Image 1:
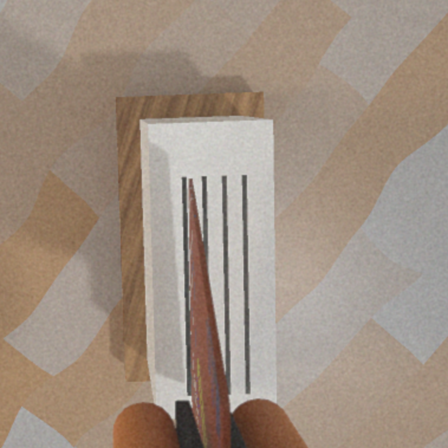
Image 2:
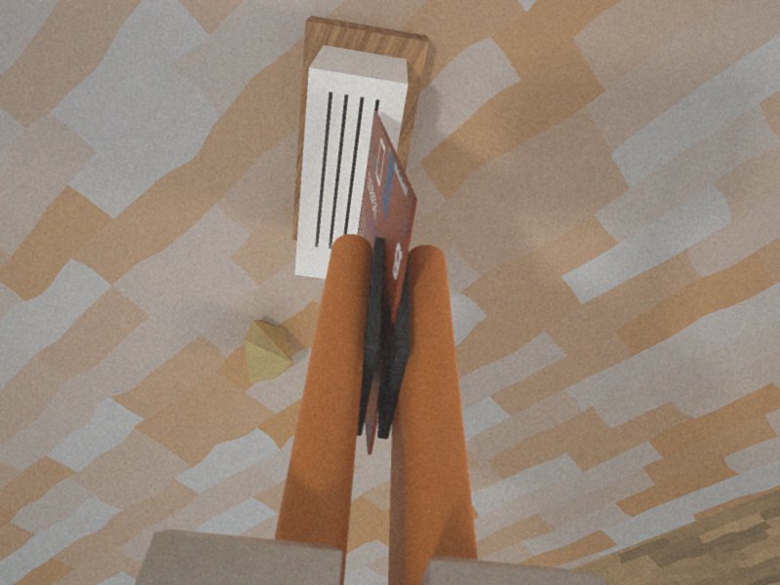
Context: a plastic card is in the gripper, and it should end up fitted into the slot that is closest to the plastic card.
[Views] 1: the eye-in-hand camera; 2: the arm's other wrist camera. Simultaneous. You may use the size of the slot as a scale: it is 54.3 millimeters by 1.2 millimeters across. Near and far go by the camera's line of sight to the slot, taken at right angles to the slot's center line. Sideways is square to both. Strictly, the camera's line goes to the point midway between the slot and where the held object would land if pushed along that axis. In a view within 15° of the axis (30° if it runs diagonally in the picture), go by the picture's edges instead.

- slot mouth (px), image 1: [186, 288]
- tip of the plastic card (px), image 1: [191, 292]
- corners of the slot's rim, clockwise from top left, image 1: [181, 181], [186, 181], [191, 391], [187, 391]
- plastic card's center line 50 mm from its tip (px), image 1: [205, 426]
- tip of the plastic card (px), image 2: [363, 197]
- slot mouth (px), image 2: [366, 182]
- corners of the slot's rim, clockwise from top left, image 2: [375, 102], [379, 103], [358, 250], [355, 249]
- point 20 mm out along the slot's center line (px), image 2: [363, 208]
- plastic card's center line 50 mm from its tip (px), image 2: [375, 261]
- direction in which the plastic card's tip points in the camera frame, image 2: [-0.10, -0.46, 0.88]
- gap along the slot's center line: 9 mm
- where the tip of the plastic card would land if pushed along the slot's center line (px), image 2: [365, 186]
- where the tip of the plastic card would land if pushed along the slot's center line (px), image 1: [187, 282]

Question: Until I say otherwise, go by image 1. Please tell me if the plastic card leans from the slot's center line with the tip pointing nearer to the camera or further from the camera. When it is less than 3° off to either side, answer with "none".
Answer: nearer

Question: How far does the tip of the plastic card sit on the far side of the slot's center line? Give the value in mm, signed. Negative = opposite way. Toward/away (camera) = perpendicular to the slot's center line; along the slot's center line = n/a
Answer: -1

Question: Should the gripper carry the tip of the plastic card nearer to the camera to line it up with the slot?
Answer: no

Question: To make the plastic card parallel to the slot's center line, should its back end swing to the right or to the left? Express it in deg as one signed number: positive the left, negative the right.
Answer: -7.4

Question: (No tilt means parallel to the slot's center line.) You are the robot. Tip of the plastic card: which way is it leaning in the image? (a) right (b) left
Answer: a
